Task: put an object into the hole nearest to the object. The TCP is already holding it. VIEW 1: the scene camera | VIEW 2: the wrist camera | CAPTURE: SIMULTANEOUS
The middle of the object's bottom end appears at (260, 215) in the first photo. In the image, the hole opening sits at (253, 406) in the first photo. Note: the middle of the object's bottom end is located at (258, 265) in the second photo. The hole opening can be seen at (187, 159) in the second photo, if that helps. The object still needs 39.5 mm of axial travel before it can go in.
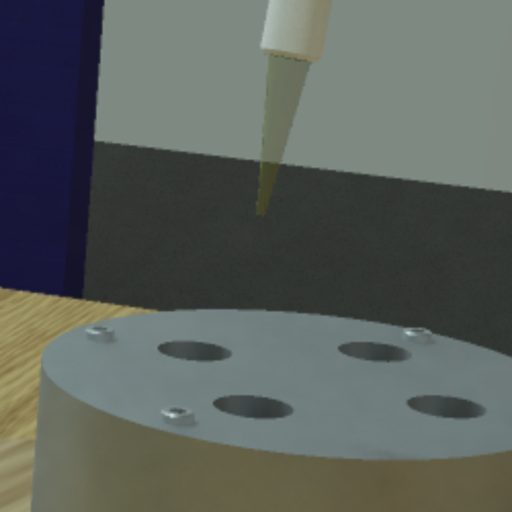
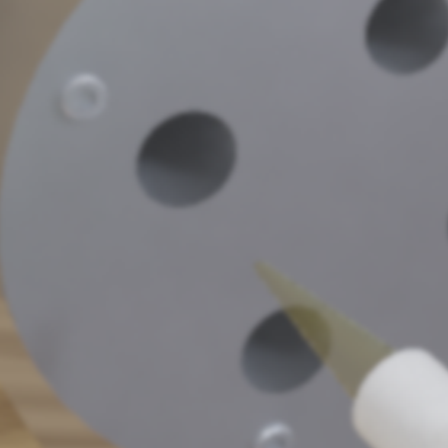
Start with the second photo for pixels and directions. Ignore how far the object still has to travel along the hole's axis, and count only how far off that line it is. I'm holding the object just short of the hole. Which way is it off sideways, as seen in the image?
Left.
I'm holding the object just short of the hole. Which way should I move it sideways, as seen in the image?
Right.
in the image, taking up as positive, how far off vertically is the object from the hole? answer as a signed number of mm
+1.8 mm
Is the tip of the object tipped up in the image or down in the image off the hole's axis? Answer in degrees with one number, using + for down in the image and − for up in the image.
-5
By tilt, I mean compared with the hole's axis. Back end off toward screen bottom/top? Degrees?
Toward screen bottom, 5°
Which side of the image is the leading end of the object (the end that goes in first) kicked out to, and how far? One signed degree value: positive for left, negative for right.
10°
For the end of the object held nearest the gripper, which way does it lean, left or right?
right
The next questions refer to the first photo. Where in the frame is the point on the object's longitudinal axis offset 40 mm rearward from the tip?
(298, 13)
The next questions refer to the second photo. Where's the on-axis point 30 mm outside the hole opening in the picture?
(253, 242)
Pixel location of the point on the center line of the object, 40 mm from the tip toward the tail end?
(435, 432)
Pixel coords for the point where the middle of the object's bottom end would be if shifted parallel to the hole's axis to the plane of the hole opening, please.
(170, 152)
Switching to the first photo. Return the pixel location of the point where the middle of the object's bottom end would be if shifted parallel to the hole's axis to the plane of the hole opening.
(243, 409)
